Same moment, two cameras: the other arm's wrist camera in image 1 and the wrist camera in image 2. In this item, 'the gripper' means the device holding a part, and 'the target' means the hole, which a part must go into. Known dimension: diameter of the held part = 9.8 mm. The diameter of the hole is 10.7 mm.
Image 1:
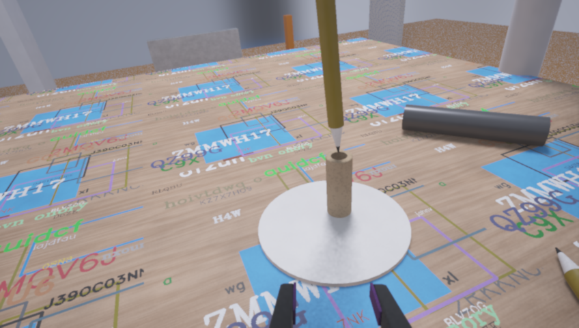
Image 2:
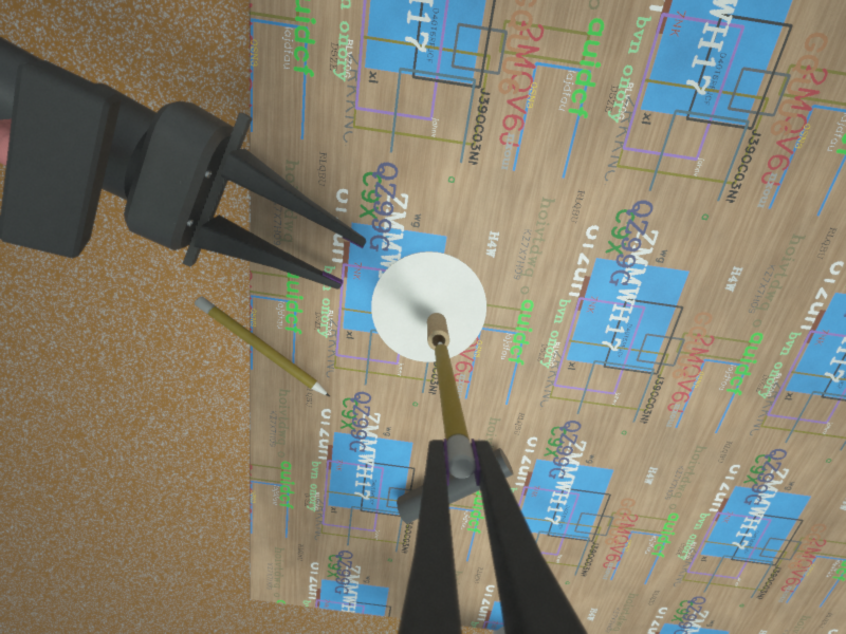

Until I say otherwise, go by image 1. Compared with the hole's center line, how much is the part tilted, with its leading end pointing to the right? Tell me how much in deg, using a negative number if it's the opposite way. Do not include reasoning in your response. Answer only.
+3.9
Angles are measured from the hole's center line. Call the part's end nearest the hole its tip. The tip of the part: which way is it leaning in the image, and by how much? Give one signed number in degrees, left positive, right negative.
-3.9°
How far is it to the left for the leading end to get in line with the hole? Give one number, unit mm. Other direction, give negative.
-0.4
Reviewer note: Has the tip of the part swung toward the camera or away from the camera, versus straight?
The tip has swung 2.2° away from the camera.
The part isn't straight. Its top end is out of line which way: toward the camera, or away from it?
toward
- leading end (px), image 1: (338, 152)
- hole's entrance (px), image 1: (339, 155)
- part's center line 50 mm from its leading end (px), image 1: (331, 75)
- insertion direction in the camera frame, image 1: [0.08, 0.85, 0.51]
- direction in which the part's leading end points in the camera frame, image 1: [0.15, 0.83, 0.53]
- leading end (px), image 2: (439, 342)
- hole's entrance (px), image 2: (438, 340)
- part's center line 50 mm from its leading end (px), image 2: (444, 366)
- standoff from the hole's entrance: 2.5 mm
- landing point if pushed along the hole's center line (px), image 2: (439, 340)
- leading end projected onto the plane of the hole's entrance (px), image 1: (338, 155)
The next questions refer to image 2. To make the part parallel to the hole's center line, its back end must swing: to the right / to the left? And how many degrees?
left, 1.2 deg
